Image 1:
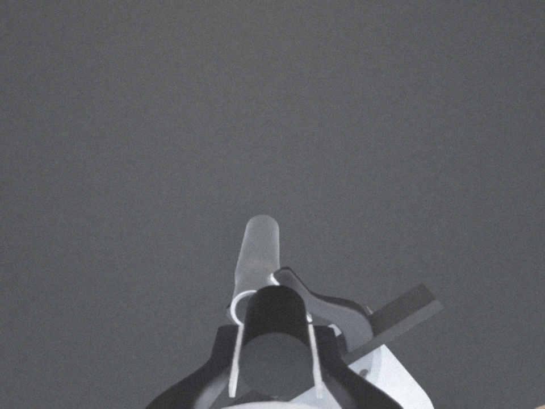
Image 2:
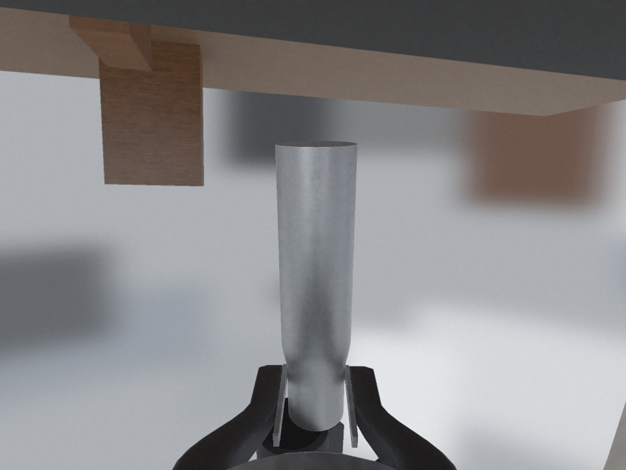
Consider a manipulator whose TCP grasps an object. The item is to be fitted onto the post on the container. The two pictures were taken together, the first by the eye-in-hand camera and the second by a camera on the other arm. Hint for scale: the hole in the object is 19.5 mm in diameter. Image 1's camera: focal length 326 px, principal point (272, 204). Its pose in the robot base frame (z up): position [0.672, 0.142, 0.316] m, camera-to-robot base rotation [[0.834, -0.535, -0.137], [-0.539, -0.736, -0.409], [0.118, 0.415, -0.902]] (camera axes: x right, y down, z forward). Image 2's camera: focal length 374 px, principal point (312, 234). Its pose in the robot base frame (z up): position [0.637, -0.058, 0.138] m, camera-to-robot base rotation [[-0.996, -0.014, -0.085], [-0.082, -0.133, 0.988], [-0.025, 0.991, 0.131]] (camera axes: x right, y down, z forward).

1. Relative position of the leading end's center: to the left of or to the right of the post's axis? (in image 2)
Left
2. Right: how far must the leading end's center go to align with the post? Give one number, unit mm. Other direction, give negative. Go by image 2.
7.9
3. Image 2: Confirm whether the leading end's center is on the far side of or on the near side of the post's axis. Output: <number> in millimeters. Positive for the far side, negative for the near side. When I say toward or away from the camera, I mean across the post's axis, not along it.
-5.0
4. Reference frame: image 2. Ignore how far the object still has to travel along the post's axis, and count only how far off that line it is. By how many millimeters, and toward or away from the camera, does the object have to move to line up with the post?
5.0 mm away from the camera.
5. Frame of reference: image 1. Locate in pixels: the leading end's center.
(276, 311)
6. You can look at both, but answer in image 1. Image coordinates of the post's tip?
(253, 311)
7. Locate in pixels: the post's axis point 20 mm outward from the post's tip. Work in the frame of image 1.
(249, 346)
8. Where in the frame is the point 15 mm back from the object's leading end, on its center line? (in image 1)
(276, 335)
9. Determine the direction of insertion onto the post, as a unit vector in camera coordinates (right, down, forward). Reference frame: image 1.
[0.01, -0.30, 0.95]
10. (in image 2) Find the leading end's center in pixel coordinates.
(292, 423)
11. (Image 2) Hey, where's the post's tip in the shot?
(316, 410)
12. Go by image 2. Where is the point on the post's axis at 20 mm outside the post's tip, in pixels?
(315, 455)
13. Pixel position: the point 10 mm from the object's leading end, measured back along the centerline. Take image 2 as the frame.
(292, 446)
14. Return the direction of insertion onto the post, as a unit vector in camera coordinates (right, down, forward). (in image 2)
[0.00, -0.95, -0.31]
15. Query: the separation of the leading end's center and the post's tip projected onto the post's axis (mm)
0.6
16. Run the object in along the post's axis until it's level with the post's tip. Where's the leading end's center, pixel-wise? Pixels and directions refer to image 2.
(292, 422)
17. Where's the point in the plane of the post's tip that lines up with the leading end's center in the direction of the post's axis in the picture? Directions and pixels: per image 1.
(276, 310)
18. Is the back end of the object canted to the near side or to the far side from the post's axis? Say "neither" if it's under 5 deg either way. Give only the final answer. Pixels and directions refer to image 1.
neither
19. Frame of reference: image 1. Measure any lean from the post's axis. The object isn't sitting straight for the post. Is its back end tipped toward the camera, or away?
Toward
